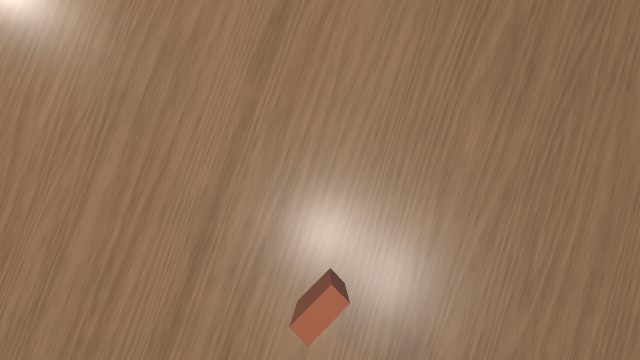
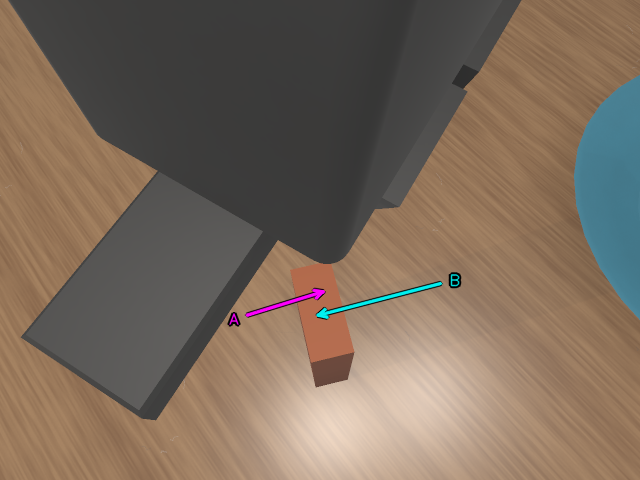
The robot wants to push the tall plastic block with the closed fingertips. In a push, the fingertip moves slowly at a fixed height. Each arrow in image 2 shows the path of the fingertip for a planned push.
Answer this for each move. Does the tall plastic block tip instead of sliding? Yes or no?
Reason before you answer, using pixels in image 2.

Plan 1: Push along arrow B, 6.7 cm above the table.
Center of mass: [322, 331]
Path: [440, 283] to [318, 315]
The push is 6.7 cm up, and the edge of the base is 0.9 cm past the center of mass.
Tipping takes table friction over about 0.1, and most tables have more.
Answer: Yes
